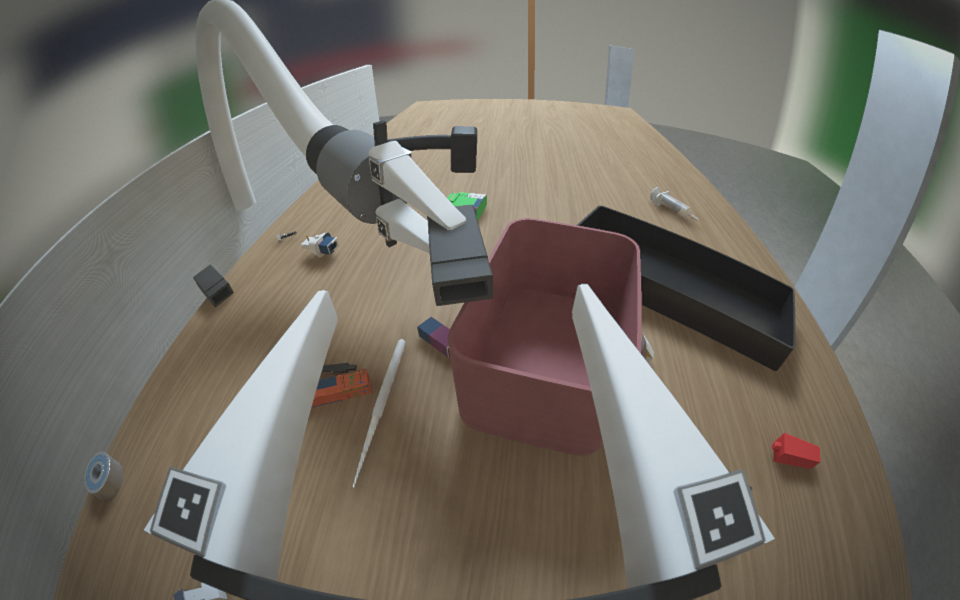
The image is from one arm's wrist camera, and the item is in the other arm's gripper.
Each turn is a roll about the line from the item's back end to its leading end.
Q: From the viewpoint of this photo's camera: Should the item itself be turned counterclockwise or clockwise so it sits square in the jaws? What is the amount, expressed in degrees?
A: Clockwise, 6°
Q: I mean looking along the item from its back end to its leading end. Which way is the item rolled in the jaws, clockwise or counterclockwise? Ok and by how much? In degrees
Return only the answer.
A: Clockwise, 6°
